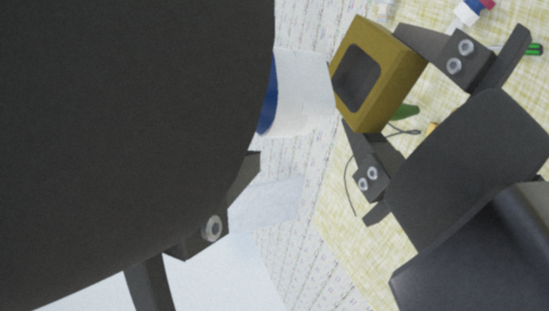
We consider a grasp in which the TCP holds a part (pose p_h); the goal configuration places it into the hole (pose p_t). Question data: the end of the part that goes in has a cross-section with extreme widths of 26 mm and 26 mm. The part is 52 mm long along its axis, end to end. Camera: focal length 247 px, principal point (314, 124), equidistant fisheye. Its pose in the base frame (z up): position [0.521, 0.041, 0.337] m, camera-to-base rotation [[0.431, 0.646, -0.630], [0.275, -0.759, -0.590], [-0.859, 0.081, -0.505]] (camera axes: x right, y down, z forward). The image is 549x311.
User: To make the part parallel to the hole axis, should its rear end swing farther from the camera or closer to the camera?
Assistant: Closer
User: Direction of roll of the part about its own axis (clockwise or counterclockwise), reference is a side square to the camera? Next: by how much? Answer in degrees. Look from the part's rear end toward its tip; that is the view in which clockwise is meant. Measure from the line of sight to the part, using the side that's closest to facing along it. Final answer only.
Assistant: Counterclockwise, 30°
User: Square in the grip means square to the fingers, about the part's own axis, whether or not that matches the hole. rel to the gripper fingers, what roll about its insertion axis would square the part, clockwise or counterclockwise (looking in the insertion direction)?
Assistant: clockwise
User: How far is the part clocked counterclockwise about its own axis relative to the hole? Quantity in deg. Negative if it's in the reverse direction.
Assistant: -27
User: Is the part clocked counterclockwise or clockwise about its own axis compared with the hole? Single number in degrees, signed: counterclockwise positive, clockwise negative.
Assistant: -27
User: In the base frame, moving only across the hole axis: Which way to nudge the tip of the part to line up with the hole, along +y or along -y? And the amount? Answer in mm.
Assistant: +y, 7 mm
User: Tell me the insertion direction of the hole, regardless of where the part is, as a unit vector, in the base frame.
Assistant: [0.00, -0.14, -0.99]
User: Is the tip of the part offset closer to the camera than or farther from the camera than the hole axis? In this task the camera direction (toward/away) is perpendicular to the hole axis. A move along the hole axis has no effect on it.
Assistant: Closer
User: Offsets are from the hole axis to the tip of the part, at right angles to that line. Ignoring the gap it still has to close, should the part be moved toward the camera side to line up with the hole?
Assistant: No
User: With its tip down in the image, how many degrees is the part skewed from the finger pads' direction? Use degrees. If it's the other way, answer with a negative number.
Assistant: -1
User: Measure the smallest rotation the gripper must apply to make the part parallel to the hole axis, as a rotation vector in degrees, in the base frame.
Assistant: [-4, 4, -1]
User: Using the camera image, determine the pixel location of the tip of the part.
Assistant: (313, 95)
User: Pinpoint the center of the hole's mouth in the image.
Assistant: (353, 77)
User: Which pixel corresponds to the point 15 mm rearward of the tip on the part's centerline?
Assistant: (278, 92)
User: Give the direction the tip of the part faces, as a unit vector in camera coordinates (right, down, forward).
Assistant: [0.86, 0.02, 0.50]
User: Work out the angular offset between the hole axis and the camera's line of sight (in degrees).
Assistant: 47°
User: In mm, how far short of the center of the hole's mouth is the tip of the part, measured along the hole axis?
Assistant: 24 mm
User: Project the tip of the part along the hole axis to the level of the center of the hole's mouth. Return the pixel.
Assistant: (356, 100)
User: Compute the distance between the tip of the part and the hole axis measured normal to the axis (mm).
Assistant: 12 mm
